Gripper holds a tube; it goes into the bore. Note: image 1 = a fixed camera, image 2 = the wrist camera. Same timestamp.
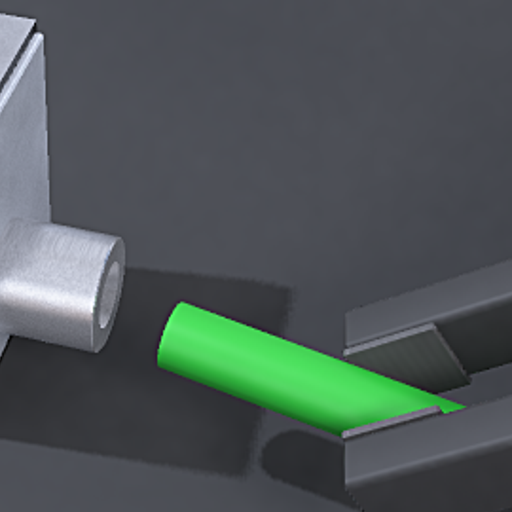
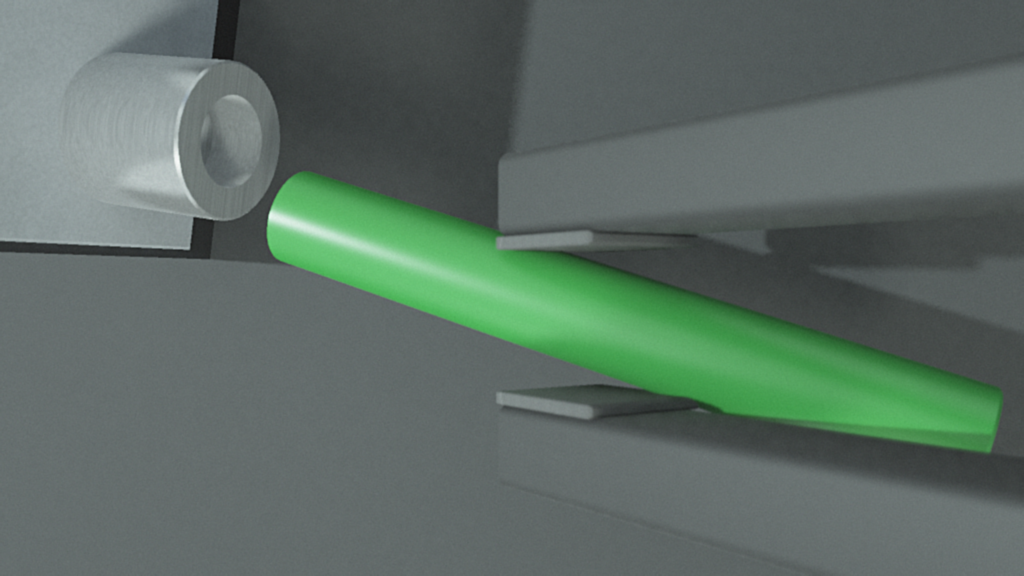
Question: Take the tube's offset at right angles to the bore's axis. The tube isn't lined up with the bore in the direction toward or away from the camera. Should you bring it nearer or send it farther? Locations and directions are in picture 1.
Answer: Farther
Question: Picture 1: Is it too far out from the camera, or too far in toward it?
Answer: Too far in toward the camera, 10.3 mm.
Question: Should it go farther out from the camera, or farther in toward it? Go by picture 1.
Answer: Farther out from the camera, 10.3 mm.
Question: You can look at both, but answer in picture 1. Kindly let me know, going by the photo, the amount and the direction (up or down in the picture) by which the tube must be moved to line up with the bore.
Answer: Up, 6.0 mm
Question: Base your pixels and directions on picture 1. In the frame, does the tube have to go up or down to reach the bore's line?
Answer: It has to go up in the frame.
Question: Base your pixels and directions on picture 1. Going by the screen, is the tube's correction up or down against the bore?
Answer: The correction is up on the screen.
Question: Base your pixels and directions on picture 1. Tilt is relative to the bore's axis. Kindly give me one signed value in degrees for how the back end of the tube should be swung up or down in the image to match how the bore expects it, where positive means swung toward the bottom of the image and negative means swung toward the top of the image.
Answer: -8°
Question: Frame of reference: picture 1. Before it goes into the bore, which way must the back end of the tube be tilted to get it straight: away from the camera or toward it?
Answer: The back end must be tilted 4° away from the camera.
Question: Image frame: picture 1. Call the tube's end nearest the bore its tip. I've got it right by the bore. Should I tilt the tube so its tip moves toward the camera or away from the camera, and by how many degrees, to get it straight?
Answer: Tip toward the camera, 4°
